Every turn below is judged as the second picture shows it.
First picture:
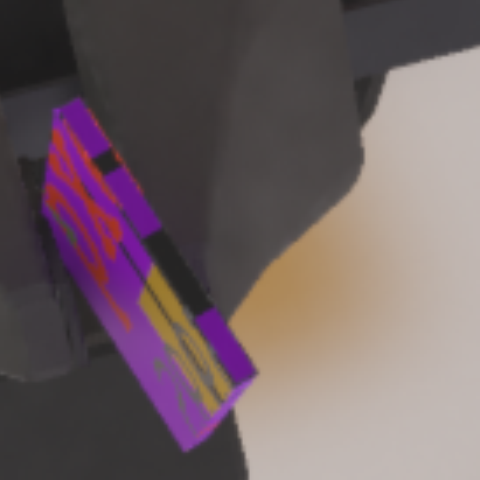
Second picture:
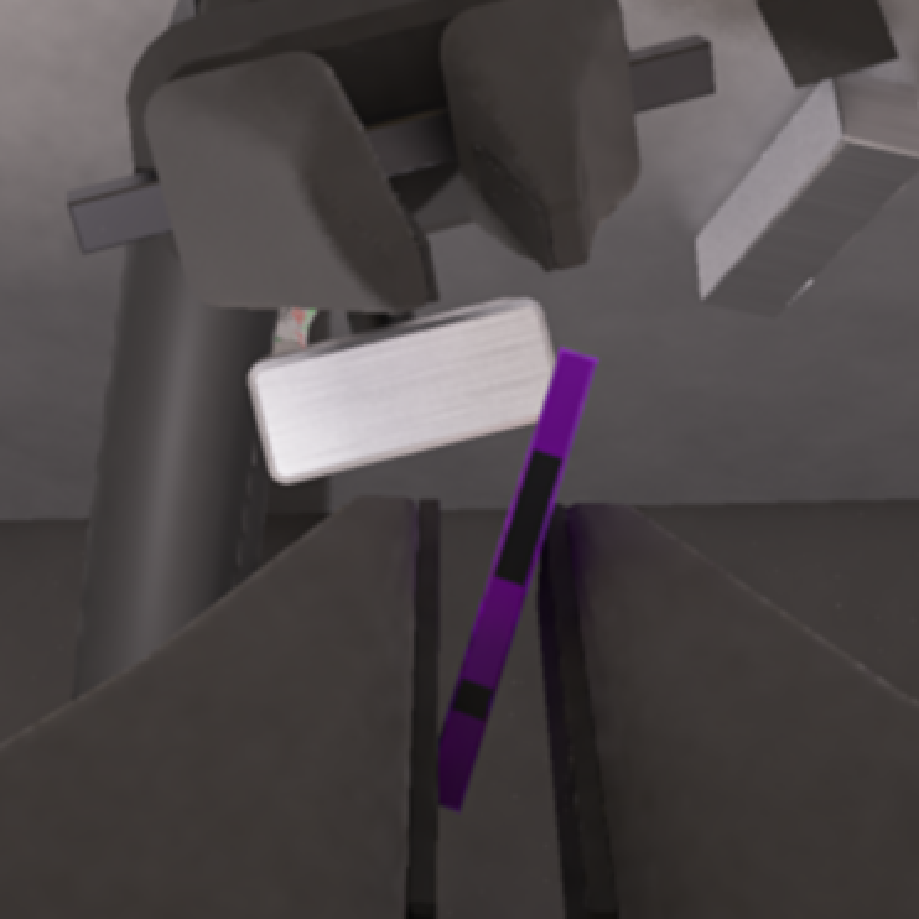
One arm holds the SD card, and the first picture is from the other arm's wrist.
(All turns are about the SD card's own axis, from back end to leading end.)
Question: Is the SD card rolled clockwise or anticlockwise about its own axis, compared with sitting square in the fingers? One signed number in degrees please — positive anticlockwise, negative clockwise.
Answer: -17
